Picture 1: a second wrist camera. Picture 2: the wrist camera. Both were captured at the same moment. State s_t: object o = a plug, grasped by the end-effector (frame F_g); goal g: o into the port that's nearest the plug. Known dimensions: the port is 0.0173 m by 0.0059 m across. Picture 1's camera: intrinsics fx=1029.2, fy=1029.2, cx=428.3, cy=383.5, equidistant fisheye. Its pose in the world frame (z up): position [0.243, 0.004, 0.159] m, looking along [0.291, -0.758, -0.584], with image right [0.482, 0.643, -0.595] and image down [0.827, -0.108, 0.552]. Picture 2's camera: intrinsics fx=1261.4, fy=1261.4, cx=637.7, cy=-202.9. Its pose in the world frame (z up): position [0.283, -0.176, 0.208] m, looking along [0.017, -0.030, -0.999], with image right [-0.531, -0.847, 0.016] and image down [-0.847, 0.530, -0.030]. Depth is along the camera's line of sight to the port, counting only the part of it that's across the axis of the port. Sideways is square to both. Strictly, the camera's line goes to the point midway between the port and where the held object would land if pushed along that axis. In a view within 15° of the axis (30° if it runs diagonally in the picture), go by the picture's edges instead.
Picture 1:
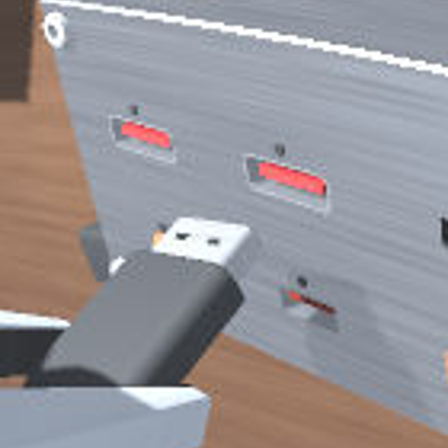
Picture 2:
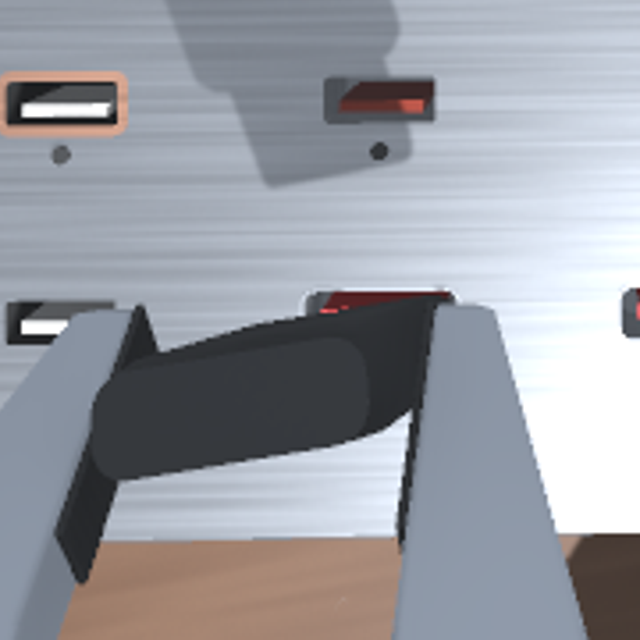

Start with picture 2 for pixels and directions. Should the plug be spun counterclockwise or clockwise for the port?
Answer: Clockwise

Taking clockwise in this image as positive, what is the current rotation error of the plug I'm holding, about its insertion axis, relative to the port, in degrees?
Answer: -9°

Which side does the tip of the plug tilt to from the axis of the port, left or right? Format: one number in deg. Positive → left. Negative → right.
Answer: -10

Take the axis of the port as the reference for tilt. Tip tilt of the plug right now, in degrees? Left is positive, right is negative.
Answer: -10°

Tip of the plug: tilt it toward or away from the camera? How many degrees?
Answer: Toward, 12°

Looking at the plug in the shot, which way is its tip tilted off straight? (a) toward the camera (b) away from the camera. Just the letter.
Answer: b

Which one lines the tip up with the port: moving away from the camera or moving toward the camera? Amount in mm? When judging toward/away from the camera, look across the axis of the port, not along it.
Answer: away, 3 mm

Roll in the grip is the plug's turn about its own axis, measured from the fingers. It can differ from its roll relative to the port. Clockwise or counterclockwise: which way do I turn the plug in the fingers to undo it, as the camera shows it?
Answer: clockwise

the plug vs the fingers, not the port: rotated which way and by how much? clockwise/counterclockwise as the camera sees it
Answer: counterclockwise, 8°
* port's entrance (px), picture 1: (286, 182)
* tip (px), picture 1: (221, 232)
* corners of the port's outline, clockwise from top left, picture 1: (244, 154), (325, 178), (330, 212), (250, 186)
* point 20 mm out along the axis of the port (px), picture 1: (192, 244)
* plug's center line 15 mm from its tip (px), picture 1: (160, 306)
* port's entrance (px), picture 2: (380, 317)
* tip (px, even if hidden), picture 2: (370, 343)
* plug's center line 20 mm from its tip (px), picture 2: (311, 370)
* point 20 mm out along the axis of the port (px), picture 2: (341, 396)
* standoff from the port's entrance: 13 mm
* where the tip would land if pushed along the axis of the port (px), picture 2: (393, 296)
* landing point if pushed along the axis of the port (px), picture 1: (281, 193)

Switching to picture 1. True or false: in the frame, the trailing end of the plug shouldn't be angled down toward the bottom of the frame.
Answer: True

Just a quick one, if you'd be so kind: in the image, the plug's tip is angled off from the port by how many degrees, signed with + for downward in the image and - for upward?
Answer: -15°

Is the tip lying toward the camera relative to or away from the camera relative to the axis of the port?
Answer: away

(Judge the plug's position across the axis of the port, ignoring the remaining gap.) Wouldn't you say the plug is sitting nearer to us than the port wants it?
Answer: No
